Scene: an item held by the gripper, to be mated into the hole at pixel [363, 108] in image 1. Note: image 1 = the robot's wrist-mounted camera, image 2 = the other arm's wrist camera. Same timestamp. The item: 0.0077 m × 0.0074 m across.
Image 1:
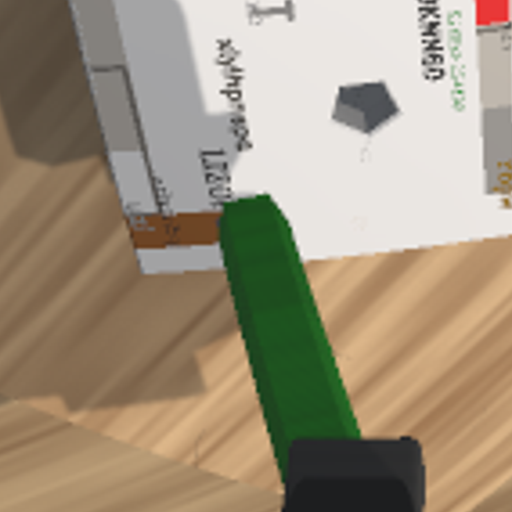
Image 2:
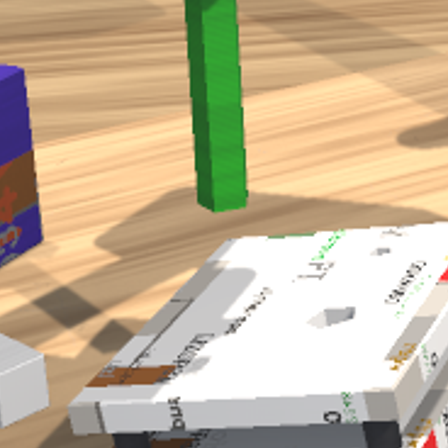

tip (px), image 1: (251, 220)
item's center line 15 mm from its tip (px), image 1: (279, 320)
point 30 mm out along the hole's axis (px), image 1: (390, 289)
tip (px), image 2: (224, 202)
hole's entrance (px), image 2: (330, 315)
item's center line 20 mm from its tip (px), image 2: (217, 75)
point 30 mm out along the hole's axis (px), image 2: (288, 126)
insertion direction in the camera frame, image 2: [0.19, 0.96, 0.21]
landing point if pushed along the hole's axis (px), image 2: (251, 317)
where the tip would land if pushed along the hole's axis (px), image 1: (250, 114)
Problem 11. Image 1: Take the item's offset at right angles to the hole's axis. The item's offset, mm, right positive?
-13.4 mm
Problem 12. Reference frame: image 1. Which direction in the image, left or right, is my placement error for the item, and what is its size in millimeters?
Left, 13.4 mm
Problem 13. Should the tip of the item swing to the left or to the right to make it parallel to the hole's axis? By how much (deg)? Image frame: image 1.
10 degrees right
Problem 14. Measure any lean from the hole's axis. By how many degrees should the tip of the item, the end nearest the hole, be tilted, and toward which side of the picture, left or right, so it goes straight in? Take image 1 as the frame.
10° to the right
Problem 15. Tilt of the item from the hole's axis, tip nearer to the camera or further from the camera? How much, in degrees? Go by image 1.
1 degree further
